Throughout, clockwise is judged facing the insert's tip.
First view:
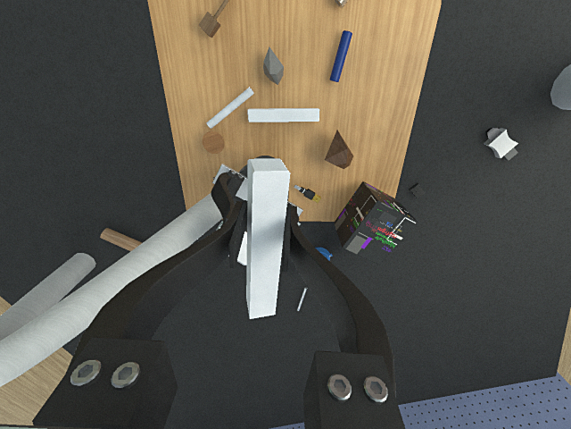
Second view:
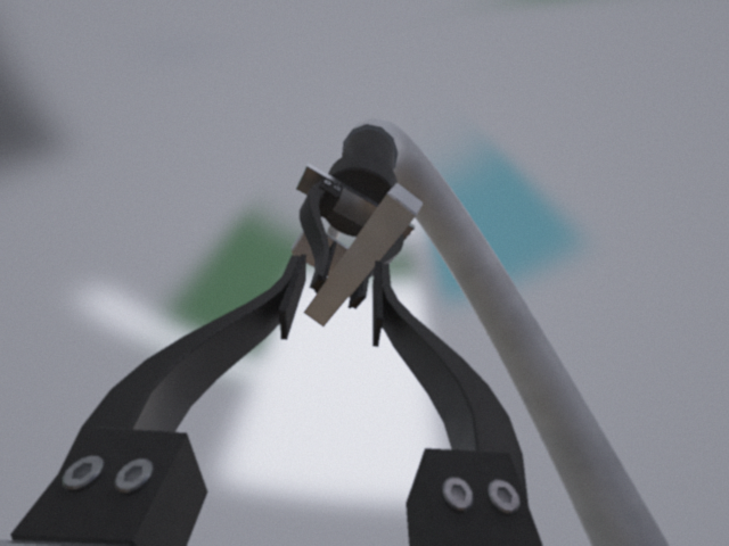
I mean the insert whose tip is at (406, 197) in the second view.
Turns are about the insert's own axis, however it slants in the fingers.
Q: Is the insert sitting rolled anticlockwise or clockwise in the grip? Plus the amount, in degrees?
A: Clockwise, 15.8°

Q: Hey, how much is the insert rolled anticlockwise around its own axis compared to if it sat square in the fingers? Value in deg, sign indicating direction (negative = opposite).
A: -15.8
